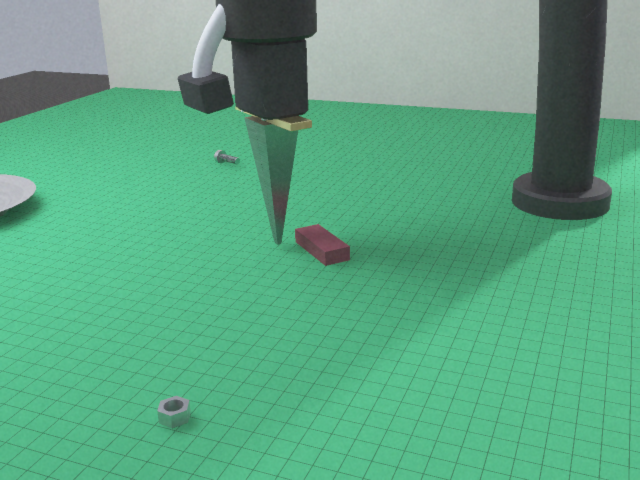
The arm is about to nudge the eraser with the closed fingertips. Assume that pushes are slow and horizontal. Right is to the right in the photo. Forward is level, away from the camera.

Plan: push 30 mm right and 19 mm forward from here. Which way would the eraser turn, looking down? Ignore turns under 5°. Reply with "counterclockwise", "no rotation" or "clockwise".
clockwise
